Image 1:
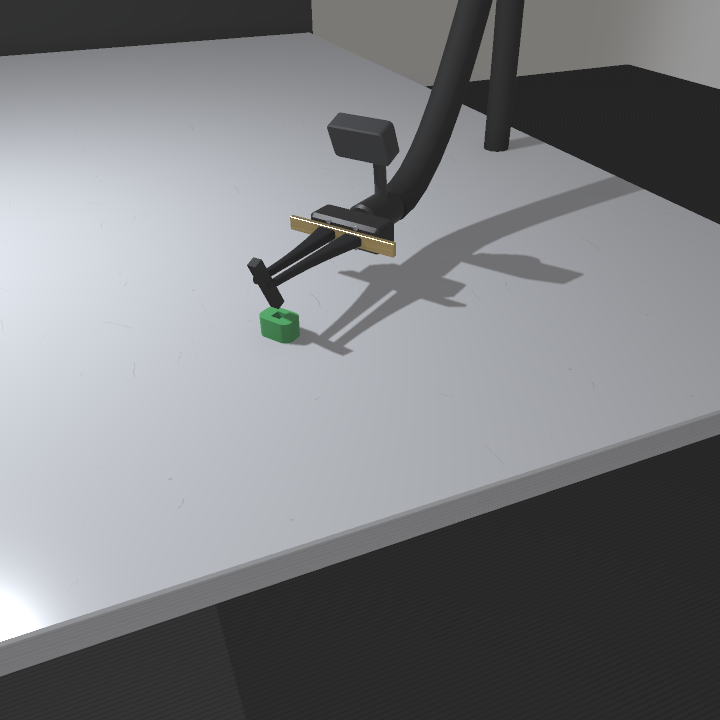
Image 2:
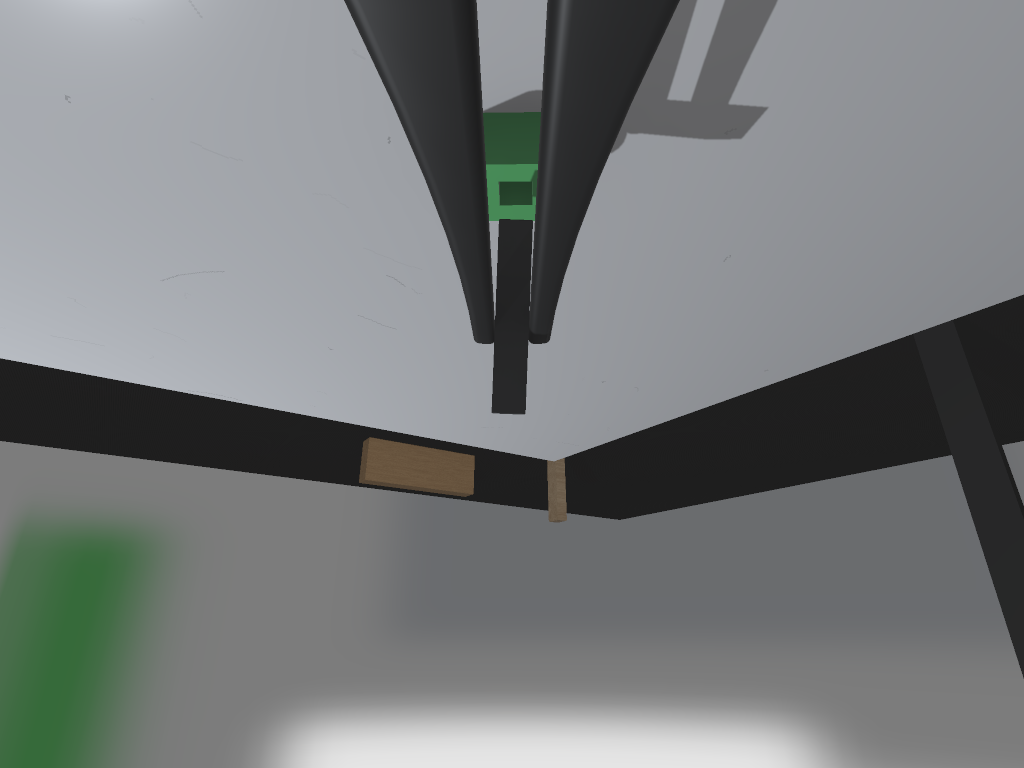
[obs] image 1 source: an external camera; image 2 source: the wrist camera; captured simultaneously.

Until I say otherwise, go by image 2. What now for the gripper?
Swing the gripped component's tail end 2° right and 23° closer to the camera, pivoting on its tip. Then push it straight in.
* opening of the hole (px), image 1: [278, 315]
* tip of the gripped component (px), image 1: [277, 304]
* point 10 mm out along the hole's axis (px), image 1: [277, 306]
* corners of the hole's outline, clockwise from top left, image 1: [270, 315], [277, 311], [286, 314], [279, 319]
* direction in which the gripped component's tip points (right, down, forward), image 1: [0.26, 0.58, 0.77]
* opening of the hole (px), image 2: [515, 193]
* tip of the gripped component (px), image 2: [516, 223]
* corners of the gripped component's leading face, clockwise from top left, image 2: [498, 218], [533, 219], [532, 229], [499, 227]
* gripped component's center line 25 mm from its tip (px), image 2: [512, 305]
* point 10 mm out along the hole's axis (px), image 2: [516, 218]
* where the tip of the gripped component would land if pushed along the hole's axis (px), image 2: [515, 193]
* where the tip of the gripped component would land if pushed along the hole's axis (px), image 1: [278, 315]
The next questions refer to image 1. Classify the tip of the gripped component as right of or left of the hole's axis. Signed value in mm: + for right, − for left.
0.1
